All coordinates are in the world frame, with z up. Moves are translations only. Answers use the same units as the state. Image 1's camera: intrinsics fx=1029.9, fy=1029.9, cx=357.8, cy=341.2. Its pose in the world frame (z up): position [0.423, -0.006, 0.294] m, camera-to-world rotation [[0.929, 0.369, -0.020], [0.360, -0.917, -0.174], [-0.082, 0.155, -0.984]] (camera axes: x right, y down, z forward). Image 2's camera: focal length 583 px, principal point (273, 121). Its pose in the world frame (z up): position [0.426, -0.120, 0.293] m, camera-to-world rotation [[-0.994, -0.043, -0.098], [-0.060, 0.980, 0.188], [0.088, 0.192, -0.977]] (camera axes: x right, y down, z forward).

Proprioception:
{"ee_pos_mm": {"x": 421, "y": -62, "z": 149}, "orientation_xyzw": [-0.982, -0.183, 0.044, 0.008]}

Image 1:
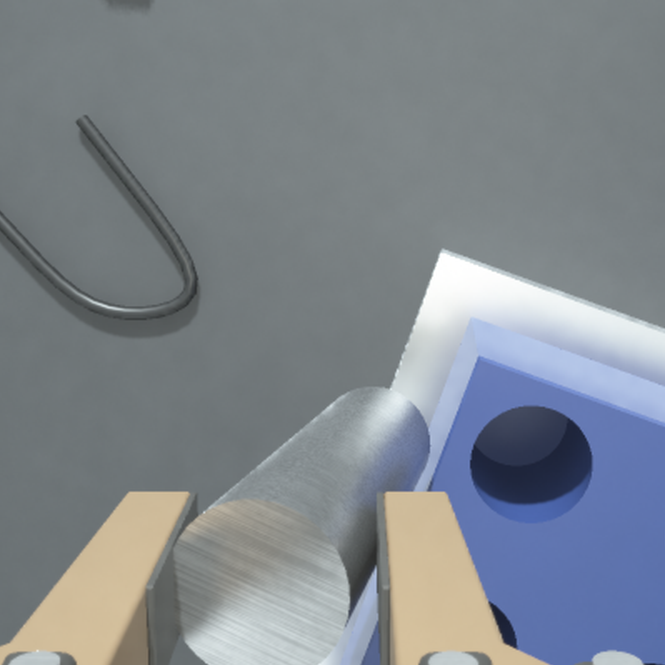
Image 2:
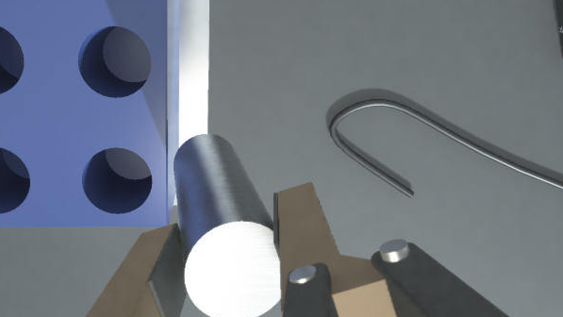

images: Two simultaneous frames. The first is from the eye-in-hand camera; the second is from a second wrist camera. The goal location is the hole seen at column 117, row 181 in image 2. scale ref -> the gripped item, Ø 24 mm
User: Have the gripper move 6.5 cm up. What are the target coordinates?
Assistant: {"x": 421, "y": -62, "z": 214}
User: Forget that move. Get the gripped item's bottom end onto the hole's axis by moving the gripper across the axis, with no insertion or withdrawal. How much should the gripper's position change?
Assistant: {"x": 32, "y": 8, "z": 0}
